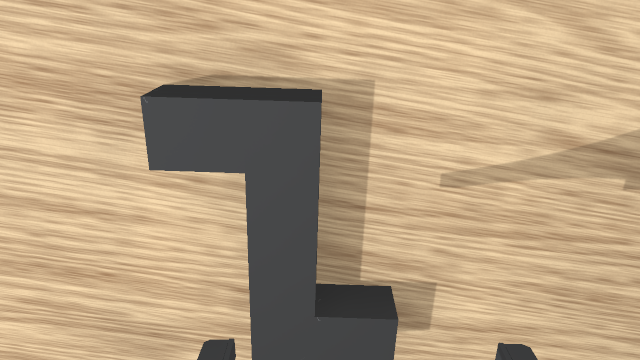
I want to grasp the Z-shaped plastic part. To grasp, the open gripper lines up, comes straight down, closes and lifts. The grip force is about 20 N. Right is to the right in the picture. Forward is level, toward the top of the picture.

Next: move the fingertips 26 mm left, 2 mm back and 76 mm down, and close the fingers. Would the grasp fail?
No
